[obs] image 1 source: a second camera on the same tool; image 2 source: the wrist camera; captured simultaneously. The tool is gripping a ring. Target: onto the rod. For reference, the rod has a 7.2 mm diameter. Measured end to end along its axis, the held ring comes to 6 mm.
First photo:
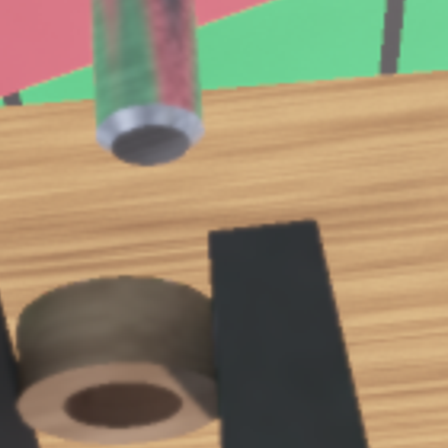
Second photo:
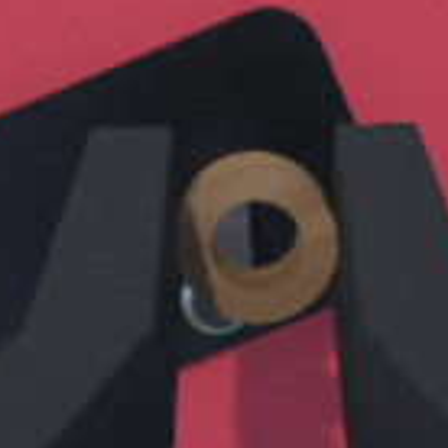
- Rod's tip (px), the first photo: (150, 145)
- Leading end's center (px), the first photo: (119, 320)
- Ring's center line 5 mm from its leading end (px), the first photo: (122, 386)
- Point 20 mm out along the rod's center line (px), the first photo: (167, 425)
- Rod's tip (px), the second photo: (217, 303)
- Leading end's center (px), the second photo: (254, 226)
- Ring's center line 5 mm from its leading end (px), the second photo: (255, 241)
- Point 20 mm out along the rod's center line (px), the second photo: (214, 380)
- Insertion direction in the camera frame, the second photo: [0.01, -0.12, 0.99]
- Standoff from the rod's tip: 0.77 cm
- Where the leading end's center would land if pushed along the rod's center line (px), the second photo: (253, 205)
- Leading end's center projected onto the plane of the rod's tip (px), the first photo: (114, 222)
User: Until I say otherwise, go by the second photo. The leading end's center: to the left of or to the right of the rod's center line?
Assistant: Right
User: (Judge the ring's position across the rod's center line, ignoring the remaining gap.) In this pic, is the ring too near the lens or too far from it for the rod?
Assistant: Too near
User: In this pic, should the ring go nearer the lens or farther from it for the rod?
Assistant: Farther
